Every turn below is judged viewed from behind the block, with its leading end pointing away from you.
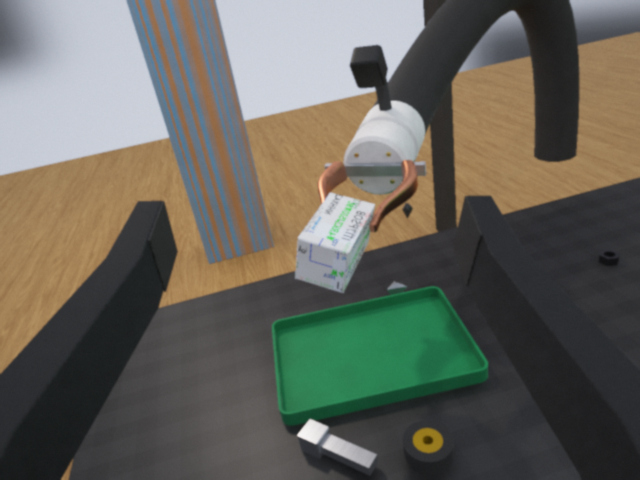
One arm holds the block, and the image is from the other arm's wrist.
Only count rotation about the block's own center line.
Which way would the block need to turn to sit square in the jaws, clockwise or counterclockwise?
Clockwise
